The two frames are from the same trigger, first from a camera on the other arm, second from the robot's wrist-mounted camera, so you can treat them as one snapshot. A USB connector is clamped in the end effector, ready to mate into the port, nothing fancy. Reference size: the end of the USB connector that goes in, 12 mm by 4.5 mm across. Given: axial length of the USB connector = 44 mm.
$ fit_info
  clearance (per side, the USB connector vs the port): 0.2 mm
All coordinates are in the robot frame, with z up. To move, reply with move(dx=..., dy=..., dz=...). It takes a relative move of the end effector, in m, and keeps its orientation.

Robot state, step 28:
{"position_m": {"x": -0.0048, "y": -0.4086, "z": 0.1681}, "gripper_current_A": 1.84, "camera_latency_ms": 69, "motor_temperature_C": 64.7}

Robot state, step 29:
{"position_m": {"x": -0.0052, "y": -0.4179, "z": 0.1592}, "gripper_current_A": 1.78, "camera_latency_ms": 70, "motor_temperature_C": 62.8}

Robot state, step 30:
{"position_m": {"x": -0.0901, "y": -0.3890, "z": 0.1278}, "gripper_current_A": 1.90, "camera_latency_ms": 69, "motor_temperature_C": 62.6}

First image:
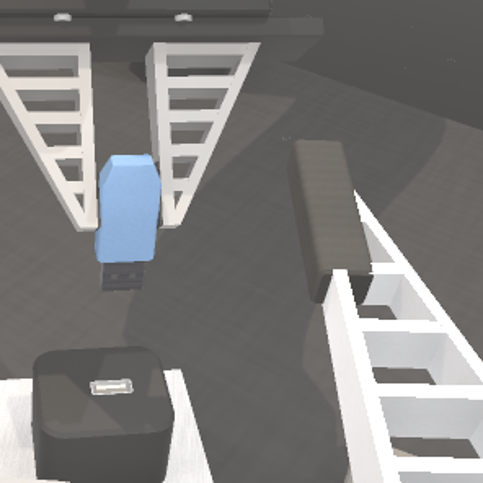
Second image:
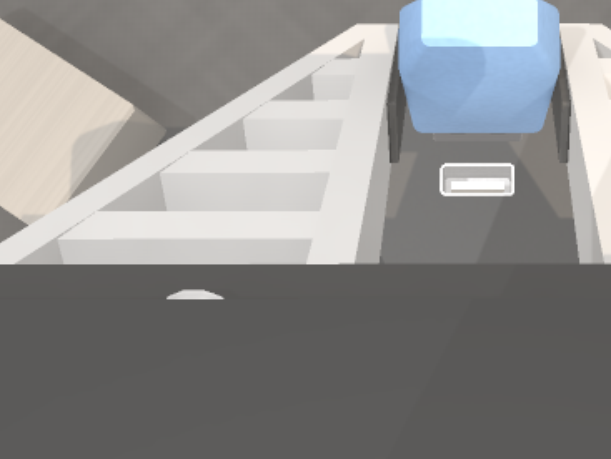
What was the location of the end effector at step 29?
{"x": -0.0052, "y": -0.4179, "z": 0.1592}

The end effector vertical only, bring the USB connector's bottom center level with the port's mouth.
move(dx=0.0000, dy=0.0000, dz=-0.0420)

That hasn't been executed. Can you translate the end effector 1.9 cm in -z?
move(dx=0.0000, dy=0.0000, dz=-0.0190)
